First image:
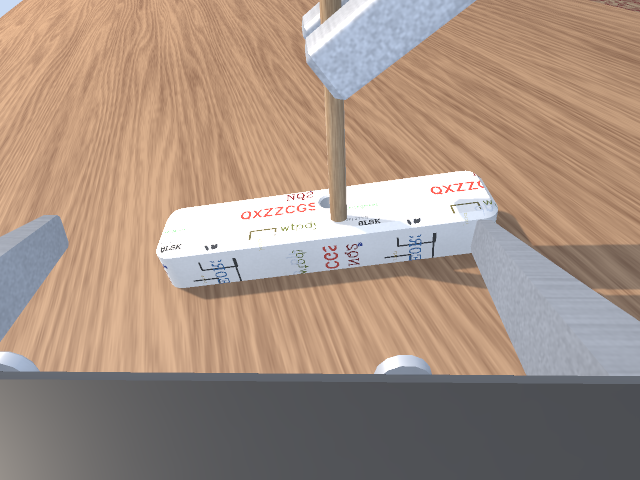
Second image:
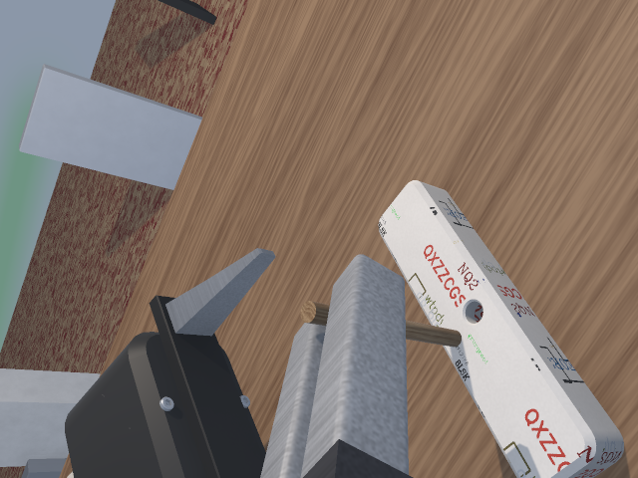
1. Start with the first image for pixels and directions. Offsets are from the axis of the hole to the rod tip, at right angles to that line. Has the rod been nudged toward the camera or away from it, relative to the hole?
Toward it
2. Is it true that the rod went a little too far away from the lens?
No
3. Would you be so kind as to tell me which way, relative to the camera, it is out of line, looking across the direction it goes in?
Toward the camera
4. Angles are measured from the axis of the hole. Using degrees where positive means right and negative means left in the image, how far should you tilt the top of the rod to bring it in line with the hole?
-5°
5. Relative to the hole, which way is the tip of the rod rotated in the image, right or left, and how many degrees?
Left, 5 degrees
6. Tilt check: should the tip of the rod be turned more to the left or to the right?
right
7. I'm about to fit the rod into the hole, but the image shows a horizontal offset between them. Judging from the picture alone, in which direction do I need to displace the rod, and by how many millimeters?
Left, 2.0 mm.
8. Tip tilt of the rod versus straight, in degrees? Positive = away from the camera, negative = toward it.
-7°
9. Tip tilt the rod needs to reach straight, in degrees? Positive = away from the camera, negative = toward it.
+7°
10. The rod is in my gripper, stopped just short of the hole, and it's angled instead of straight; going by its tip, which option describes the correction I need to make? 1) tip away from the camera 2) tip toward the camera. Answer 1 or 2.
1
